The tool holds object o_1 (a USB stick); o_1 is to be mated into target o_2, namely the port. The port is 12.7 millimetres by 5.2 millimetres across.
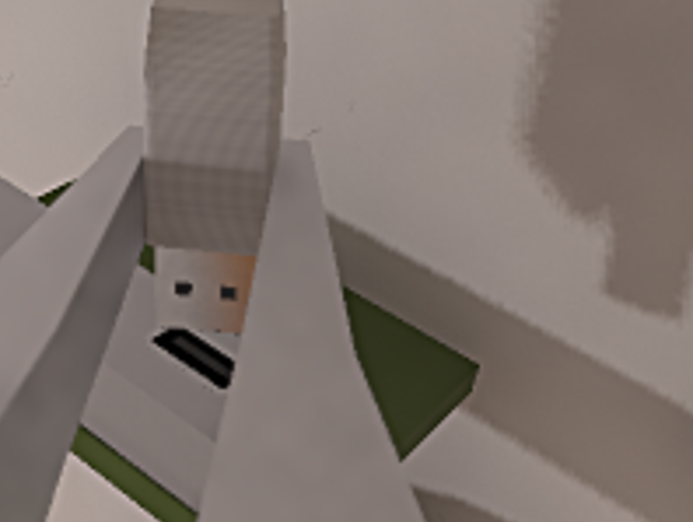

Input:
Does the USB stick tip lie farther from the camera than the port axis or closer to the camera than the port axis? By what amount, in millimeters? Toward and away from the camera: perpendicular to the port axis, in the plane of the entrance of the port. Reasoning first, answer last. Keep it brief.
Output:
Tip at (207, 321), port at (199, 355)
Gap along the axis ≈ 10.7 mm
Pushed straight in, it lands at (198, 386)
Its miss has a component of 31.0 px closer to the camera
Scale that way ≈ 5.42 px/mm
Offset = 31.0 / 5.42 = 5.7 mm
=> Closer, 5.7 mm

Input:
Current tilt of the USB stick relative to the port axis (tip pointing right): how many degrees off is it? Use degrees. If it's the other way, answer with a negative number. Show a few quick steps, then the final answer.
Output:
Tip at (207, 321)
30 mm back along its center line: (215, 89)
If it were straight, that would be at (236, 103)
The difference has a component of 22.4 px left
At about 9.34 px/mm, that's 22.4 / 9.34 = 2.4 mm
Its rear end leans asin(2.4 / 30) = 5° that way, so its tip points right
=> 5

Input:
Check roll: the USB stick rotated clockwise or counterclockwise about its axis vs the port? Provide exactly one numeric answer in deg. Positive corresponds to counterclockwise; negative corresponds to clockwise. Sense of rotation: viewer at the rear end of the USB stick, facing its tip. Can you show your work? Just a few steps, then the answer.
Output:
Across its tip, its midline runs from (157, 316) to (256, 326)
Matched to the port, that would run from (170, 302) to (245, 341)
So it's rolled about 33° counterclockwise
=> 33

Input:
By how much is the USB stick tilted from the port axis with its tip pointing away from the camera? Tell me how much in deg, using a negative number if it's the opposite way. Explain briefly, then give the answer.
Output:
If it were straight, the USB stick would be seen about 50° from end-on
It's seen about 56° from end-on
Its rear end leans 56 - 50 = 6° farther from the camera, so its tip points closer to the camera
=> -6
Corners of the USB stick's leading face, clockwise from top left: (161, 306), (258, 315), (254, 336), (154, 327)
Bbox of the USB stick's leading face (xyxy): [154, 306, 258, 336]
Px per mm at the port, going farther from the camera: 5.2
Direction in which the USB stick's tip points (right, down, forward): [-0.06, 0.90, 0.43]
